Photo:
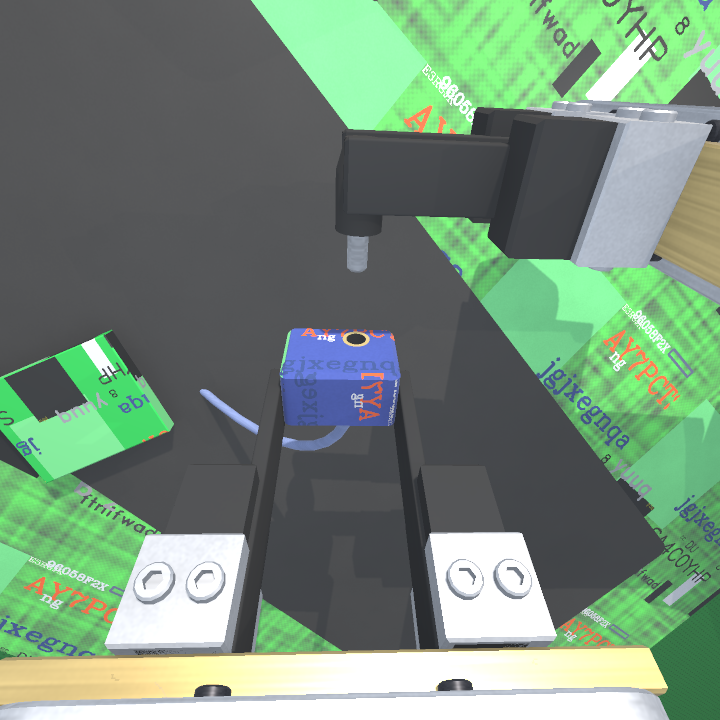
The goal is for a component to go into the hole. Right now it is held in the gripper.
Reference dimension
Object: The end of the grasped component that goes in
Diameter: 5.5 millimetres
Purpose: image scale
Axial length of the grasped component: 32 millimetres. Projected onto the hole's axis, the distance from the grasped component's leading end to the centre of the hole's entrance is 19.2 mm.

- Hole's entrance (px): (356, 339)
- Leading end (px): (356, 269)
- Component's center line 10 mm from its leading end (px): (358, 233)
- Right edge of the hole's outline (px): (365, 339)
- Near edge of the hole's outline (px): (355, 344)
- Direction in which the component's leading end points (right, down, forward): [-0.05, 0.82, 0.56]
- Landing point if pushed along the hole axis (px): (354, 329)
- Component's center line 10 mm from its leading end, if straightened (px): (358, 233)
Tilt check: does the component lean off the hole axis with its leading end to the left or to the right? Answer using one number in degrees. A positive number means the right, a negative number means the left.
-0.3
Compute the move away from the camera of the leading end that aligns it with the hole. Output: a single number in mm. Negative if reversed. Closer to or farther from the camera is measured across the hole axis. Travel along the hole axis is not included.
-5.3
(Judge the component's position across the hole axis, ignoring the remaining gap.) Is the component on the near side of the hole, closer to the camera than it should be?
No
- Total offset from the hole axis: 5.4 mm
